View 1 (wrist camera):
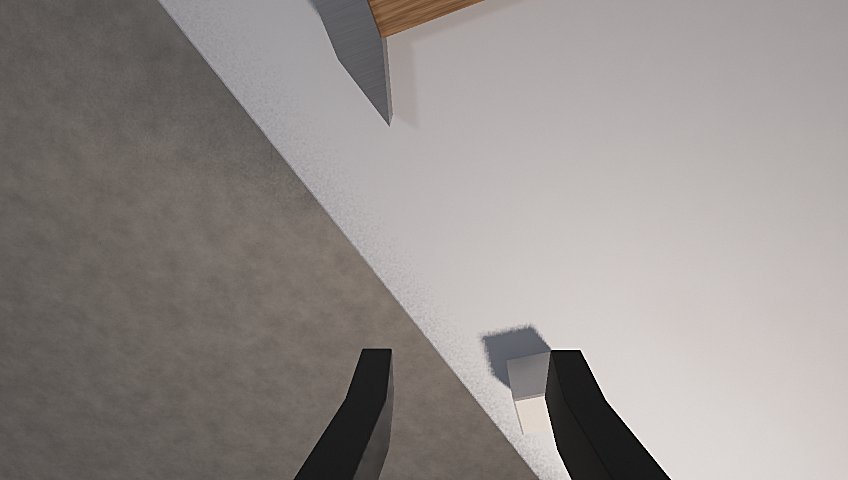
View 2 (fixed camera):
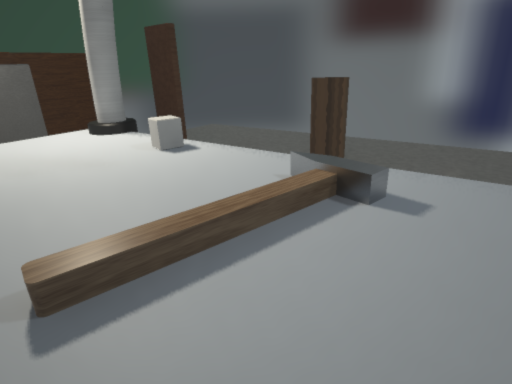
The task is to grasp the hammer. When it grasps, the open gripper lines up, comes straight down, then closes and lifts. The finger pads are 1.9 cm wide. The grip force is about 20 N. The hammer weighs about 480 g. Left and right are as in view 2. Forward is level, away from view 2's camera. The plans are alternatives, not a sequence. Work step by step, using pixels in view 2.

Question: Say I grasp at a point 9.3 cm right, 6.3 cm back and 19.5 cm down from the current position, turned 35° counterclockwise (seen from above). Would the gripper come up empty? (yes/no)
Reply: Open fingertips: [348, 183] and [364, 168]
Their height above the table: 1.7 cm
Way in: clear.
The fingers overlap it by 1.0 cm from their tips.
Width at the pads: 3.1 cm
Once gripped, the pads press on it head-on.
Weight: about 480 g
Center of mass: [326, 180], 2.5 cm horizontally from the middle of where it's gripped
The pads can hold that.
Answer: no

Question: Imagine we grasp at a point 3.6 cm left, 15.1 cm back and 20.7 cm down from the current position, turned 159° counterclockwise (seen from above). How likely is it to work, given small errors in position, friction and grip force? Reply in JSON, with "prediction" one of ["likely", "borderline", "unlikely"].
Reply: Open fingertips: [158, 244] and [228, 242]
Their height above the table: 0.5 cm
Way in: a finger hits the hammer at [136, 230].
Answer: {"prediction": "unlikely"}

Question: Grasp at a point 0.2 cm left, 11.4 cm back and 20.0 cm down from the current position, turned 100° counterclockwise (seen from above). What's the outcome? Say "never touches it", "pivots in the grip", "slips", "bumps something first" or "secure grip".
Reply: Open fingertips: [233, 198] and [263, 218]
Their height above the table: 1.2 cm
Way in: clear.
The fingers overlap it by 0.8 cm from their tips.
Width at the pads: 2.5 cm
Once gripped, the pads press on it about 10° from head-on.
Weight: about 480 g
Center of mass: [326, 180], 8.7 cm horizontally from the middle of where it's gripped
That's more twist than the pads can resist.
Answer: pivots in the grip

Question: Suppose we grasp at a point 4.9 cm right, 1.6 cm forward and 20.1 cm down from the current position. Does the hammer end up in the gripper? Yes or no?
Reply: Open fingertips: [277, 162] and [313, 157]
Their height above the table: 1.1 cm
Way in: clear.
Between the pads: nothing. They close 0.7 cm to the side of it.
Answer: No

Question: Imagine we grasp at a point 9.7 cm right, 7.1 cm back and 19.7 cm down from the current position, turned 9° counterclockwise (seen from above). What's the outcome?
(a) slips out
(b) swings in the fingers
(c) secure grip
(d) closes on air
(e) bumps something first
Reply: Open fingertips: [344, 185] and [382, 175]
Their height above the table: 1.5 cm
Way in: clear.
The fingers overlap it by 1.1 cm from their tips.
Width at the pads: 2.8 cm
Once gripped, the pads press on it head-on.
Weight: about 480 g
Center of mass: [326, 180], 3.1 cm horizontally from the middle of where it's gripped
The pads can hold that.
Answer: c
